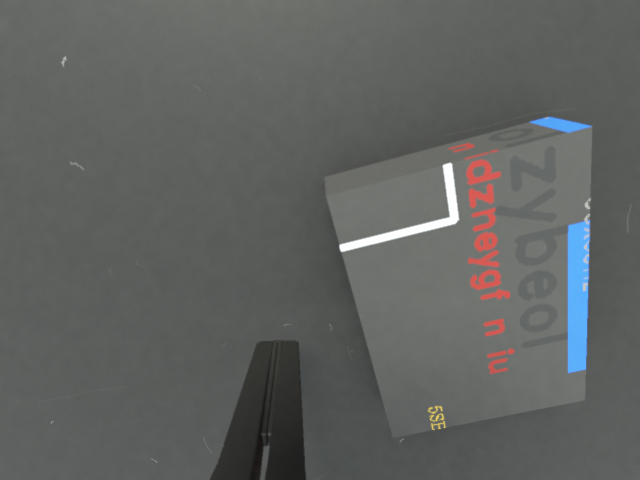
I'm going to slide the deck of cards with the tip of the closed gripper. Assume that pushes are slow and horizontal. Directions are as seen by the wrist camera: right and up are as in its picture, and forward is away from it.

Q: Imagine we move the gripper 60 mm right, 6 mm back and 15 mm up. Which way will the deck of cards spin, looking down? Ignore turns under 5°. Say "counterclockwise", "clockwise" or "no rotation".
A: no rotation
